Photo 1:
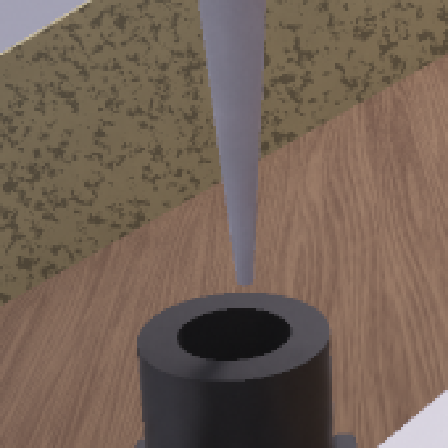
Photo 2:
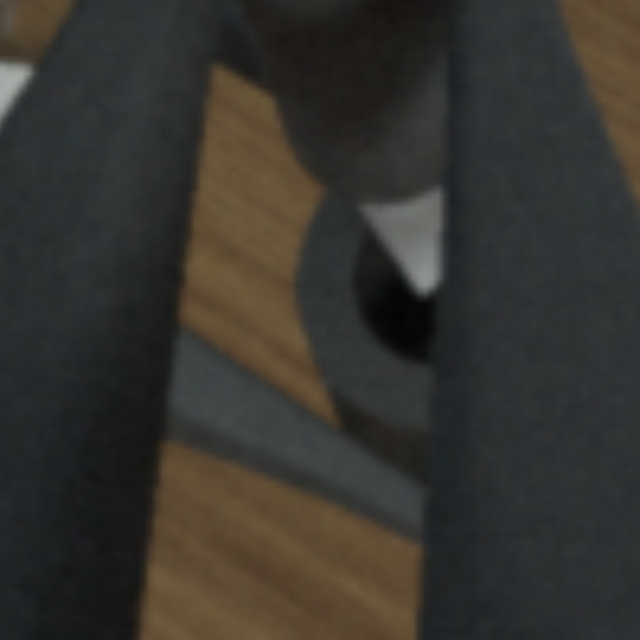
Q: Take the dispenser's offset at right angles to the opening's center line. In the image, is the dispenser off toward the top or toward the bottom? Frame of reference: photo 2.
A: Bottom
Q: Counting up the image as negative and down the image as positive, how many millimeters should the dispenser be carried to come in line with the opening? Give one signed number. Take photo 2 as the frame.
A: -1.4 mm
